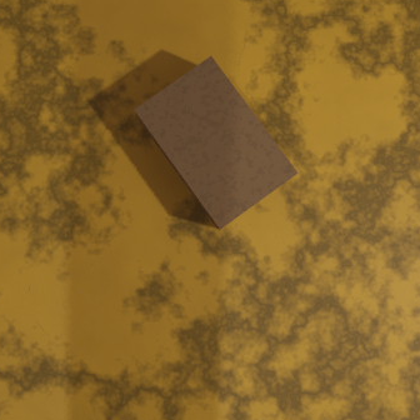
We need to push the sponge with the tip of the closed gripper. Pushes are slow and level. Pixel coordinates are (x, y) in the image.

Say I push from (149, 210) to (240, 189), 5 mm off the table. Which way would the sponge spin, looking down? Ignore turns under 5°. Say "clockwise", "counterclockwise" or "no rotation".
counterclockwise
